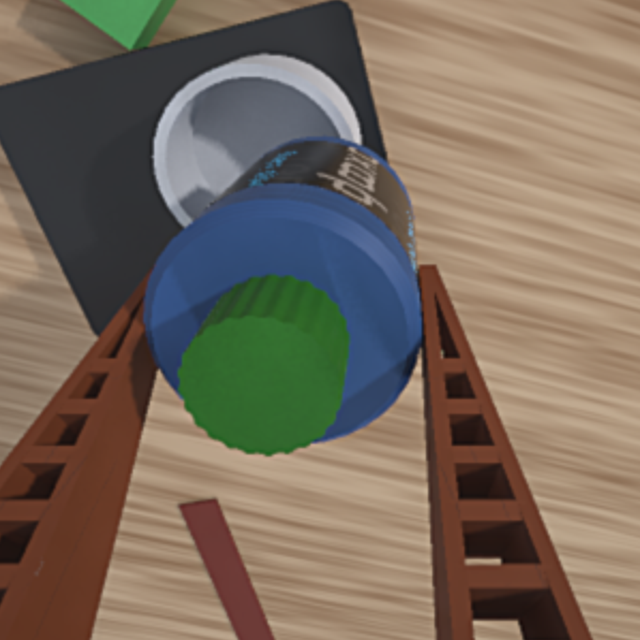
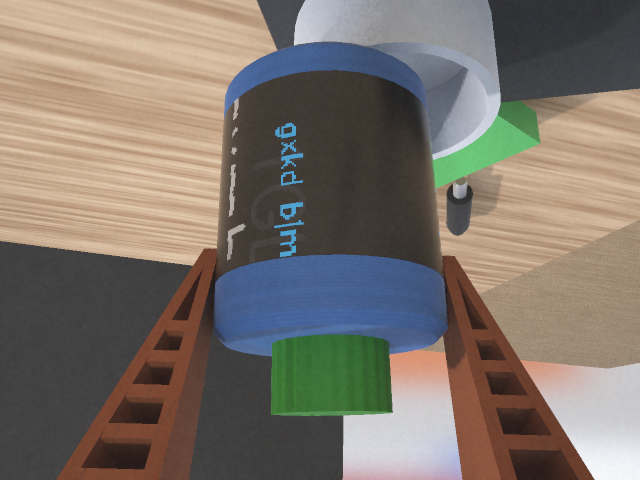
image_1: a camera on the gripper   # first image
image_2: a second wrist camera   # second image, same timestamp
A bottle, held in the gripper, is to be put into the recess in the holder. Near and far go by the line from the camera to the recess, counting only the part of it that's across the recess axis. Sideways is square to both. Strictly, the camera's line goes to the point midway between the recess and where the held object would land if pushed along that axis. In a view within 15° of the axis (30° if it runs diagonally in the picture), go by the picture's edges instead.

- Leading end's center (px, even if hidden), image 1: [324, 222]
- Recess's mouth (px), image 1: [256, 168]
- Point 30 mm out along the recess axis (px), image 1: [225, 213]
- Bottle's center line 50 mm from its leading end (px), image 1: [281, 333]
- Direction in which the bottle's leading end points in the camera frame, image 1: [0.04, -0.31, 0.95]
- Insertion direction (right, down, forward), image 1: [-0.01, -0.35, 0.94]
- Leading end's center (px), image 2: [325, 101]
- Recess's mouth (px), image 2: [392, 114]
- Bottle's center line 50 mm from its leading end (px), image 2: [330, 335]
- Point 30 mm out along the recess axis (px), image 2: [395, 230]
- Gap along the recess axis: 5.6 mm
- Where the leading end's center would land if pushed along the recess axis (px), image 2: [326, 80]
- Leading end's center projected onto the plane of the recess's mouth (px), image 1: [326, 213]
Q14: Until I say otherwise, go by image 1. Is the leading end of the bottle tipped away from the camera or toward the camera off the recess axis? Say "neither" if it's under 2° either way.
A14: neither
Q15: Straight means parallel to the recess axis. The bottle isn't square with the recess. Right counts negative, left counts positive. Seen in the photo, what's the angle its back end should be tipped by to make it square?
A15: -3°
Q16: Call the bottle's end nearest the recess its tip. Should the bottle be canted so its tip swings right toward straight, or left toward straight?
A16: Left
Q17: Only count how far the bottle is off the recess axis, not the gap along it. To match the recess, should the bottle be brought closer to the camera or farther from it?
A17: Closer
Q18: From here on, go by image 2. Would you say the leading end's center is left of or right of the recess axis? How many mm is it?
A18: Left, 15.2 mm
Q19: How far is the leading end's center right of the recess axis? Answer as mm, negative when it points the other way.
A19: -15.2
